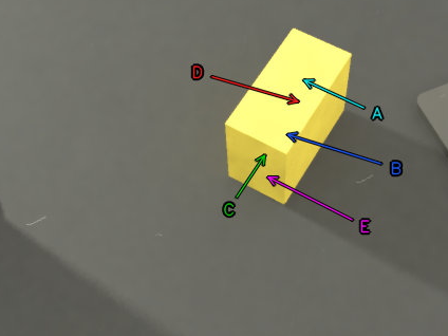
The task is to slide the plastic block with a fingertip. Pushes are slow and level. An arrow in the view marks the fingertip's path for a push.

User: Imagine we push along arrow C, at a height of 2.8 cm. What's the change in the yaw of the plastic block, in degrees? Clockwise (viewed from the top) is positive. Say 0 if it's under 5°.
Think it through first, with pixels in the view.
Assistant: The push goes from (236, 197) to (264, 155).
In the view, it goes mostly up.
The center of mass is at (288, 116).
The push's line passes through the center of mass.
Pushing up, through the center of mass, slides it with almost no turn.
Answer: 0
